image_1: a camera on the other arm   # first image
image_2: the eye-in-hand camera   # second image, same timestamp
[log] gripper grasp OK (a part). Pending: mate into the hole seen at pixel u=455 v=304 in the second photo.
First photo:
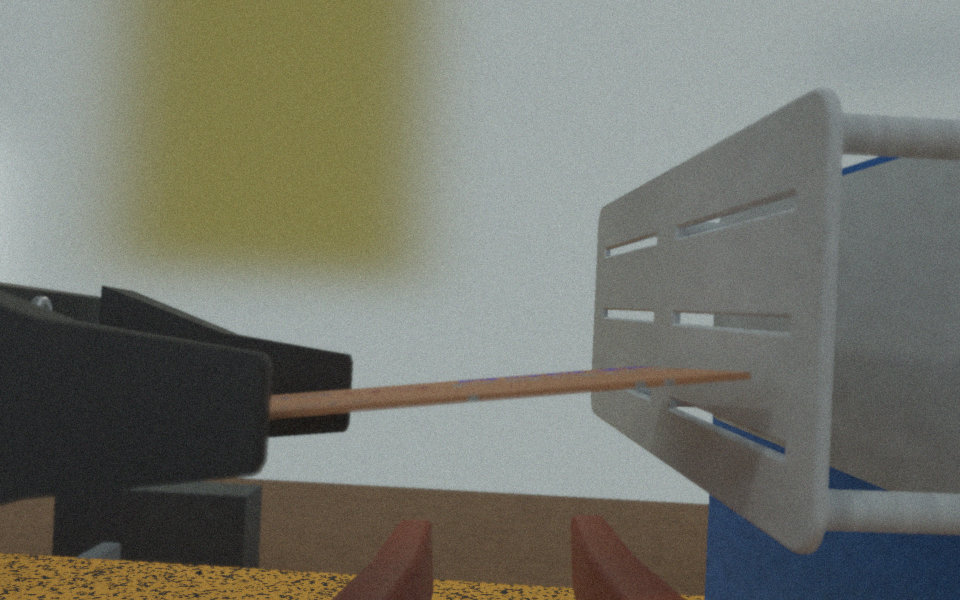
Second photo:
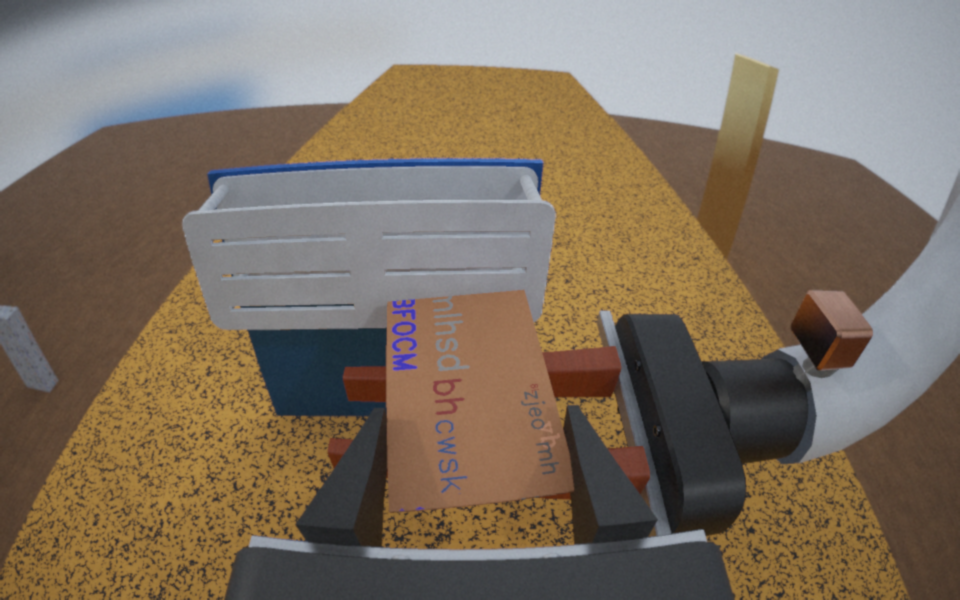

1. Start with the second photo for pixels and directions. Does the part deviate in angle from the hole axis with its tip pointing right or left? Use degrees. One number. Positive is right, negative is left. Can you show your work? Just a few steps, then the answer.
Tip at [456, 296]
50 mm back along its center line: [470, 401]
If it were straight, that would be at [465, 390]
The difference has a component of 4.4 px right
At about 3.16 px/mm, that's 4.4 / 3.16 = 1.4 mm
Its rear end leans asin(1.4 / 50) = 2° that way, so its tip points left
So: -2

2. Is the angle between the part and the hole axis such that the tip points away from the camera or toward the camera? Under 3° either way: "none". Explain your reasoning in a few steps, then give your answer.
If it were straight, the part would be seen about 36° from end-on
It's seen about 43° from end-on
Its rear end leans 43 - 36 = 7° away from the camera, so its tip points toward the camera
So: toward

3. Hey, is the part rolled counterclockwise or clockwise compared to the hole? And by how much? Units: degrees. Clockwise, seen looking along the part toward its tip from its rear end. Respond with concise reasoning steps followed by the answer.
Across its tip, its midline runs from [391, 301] to [520, 290]
Matched to the hole, that would run from [390, 298] to [520, 293]
So it's rolled about 3° counterclockwise
So: counterclockwise, 3°

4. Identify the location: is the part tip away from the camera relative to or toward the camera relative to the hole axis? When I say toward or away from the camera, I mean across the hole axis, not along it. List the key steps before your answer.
The second photo: tip at [456, 296], hole at [455, 304]
The first photo: tip at [684, 371], hole at [714, 422]
Let g be the gap along the axis, d the offset away from the second photo's camera, and s the offset to the right in the second photo
s ≈ 0.6 mm
In the second photo it looks -3.2 mm out along the axis: 0.6 g + 0.8 d = -3.2
In the first photo it looks 4.6 mm out along the axis: 0.95 g + 0.01 d - 0.31 s = 4.6
Solving: g = 5.1 mm, d = -7.8 mm
So: toward

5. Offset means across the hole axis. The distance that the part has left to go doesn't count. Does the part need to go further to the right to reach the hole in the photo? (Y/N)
N

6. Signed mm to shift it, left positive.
0.6 mm

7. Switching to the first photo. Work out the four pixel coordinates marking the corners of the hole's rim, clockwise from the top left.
[669, 397], [782, 443], [782, 459], [668, 408]

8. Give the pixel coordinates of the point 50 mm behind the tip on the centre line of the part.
[369, 396]

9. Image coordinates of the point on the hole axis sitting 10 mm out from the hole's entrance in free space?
[652, 420]

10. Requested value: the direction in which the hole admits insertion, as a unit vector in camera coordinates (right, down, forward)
[1.00, 0.04, 0.05]

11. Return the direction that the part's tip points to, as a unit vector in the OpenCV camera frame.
[0.99, -0.07, 0.09]

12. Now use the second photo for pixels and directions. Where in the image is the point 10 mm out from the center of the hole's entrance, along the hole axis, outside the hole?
[456, 319]

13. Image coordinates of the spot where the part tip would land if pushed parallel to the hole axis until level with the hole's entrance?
[455, 288]

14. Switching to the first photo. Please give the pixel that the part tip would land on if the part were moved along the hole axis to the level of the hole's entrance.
[716, 372]

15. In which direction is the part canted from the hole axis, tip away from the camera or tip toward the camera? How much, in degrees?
away, 2°

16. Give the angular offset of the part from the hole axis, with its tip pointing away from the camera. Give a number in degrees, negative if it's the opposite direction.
2
